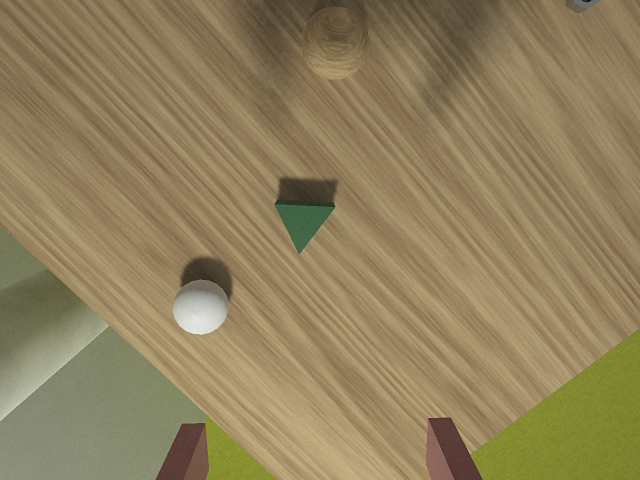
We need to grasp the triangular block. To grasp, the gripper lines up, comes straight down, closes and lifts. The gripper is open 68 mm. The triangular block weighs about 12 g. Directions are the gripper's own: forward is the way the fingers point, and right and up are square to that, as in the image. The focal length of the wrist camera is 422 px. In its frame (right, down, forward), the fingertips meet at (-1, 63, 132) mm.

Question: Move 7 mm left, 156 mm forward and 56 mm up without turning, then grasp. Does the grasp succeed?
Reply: Yes

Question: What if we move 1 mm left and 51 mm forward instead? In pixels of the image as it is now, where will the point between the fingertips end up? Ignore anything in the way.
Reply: (313, 360)

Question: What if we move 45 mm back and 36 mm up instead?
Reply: (317, 440)

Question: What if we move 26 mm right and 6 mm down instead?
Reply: (399, 457)

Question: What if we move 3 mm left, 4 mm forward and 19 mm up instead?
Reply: (307, 379)

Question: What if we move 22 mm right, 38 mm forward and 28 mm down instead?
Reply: (369, 436)

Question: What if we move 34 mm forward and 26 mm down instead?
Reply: (317, 441)
